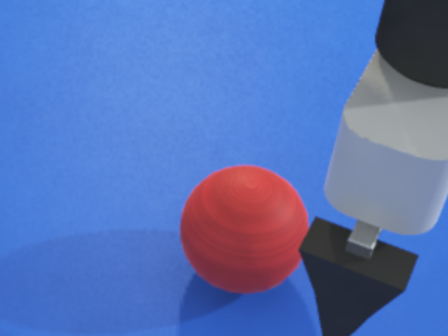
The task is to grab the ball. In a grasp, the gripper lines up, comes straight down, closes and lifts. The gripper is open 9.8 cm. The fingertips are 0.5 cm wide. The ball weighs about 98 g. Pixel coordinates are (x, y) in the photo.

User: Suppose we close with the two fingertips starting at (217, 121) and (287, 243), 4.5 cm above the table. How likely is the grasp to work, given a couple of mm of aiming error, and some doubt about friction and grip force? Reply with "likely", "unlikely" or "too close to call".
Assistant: unlikely
